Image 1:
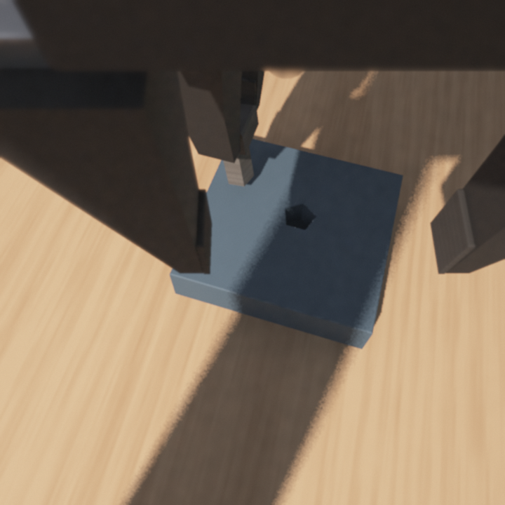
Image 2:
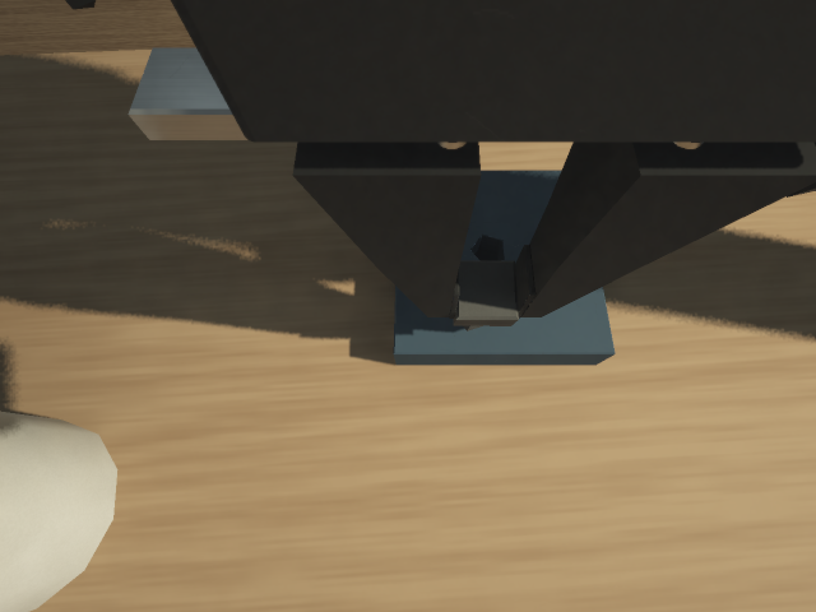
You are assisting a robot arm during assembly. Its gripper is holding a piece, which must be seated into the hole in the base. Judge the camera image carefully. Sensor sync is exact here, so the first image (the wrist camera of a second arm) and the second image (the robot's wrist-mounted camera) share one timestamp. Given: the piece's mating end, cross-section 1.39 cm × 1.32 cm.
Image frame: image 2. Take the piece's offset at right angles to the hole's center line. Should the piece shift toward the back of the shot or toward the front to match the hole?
Toward the back
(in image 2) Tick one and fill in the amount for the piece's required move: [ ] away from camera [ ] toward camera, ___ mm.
Away from camera, 36.9 mm
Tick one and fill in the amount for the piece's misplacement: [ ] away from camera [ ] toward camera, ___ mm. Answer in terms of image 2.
Toward camera, 36.9 mm
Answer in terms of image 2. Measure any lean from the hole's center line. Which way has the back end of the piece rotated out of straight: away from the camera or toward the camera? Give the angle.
Toward the camera, 7°
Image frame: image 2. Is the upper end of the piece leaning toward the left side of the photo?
No
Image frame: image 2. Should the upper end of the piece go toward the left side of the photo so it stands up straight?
Yes
